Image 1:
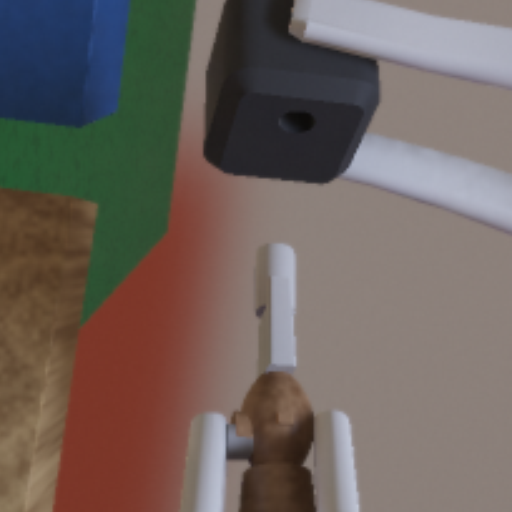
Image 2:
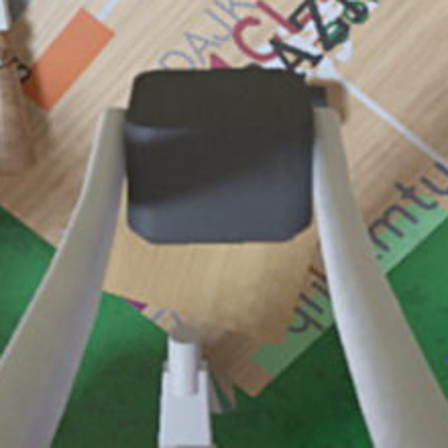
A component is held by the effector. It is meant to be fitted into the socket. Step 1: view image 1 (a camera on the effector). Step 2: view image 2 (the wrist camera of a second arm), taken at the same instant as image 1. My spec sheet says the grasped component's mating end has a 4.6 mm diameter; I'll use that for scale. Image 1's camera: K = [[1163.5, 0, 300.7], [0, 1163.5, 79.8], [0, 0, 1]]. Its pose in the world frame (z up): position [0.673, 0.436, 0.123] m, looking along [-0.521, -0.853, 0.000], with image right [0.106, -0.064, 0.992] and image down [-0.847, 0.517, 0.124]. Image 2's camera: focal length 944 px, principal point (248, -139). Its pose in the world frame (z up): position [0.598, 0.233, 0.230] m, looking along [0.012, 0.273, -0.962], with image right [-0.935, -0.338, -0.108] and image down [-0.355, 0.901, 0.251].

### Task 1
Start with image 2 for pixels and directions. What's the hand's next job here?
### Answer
Shift the component 3.2 mm nearer to the camera. Then guide it straight in.
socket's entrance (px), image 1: (297, 122)
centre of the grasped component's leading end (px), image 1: (274, 252)
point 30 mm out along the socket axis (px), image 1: (302, 338)
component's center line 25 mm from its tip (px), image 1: (277, 463)
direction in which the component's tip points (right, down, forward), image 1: [-0.02, -0.79, 0.61]
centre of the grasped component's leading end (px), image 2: (185, 334)
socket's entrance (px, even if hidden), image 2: (186, 212)
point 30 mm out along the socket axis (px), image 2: (187, 420)
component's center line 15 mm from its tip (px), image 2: (185, 433)
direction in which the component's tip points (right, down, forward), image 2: [0.00, -0.99, -0.13]
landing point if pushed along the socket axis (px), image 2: (184, 200)
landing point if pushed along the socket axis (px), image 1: (273, 117)

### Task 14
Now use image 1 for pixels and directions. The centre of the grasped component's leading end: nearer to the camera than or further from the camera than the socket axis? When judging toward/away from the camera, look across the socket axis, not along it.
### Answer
nearer

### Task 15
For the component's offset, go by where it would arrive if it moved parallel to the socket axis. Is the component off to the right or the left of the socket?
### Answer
It's off to the left.

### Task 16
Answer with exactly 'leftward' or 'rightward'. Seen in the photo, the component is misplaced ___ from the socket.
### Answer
leftward
